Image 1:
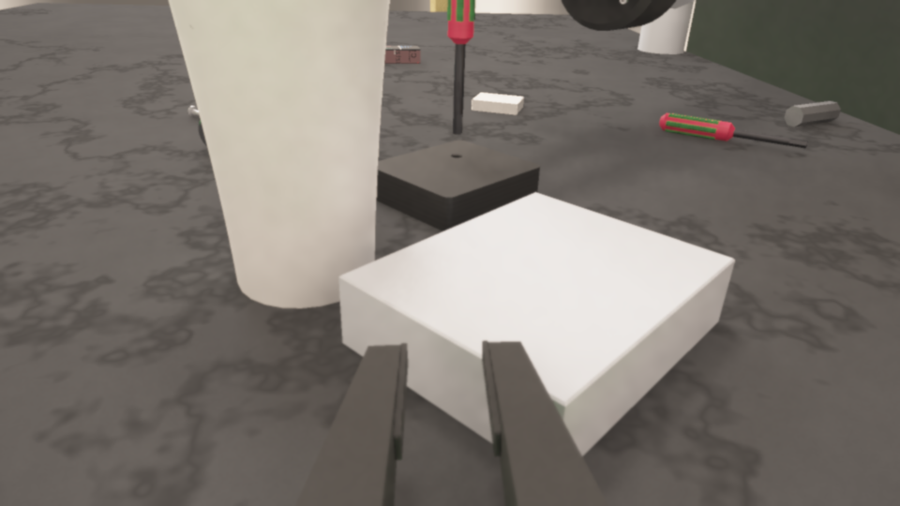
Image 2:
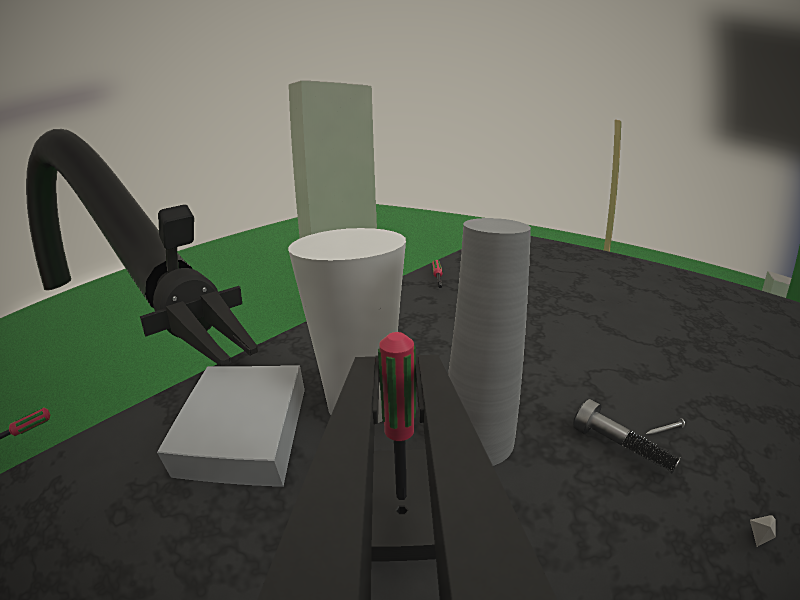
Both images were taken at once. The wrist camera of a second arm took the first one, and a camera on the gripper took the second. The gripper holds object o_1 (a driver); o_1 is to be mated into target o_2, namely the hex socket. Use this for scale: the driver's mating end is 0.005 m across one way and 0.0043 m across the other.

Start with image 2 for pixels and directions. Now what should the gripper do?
It's lined up and straight, so slide it straight in.
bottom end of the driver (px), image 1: [457, 133]
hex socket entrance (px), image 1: [456, 155]
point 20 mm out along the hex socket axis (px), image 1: [458, 116]
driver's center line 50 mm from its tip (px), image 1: [460, 26]
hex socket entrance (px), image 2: [402, 509]
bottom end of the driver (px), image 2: [401, 496]
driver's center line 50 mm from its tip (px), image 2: [399, 422]
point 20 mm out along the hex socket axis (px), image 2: [401, 486]
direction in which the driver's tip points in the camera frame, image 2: [0.02, 0.91, 0.41]
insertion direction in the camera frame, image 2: [0.02, 0.91, 0.41]
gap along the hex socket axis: 12 mm
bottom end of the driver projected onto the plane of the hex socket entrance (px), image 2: [402, 509]
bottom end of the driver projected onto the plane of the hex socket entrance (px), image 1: [456, 155]
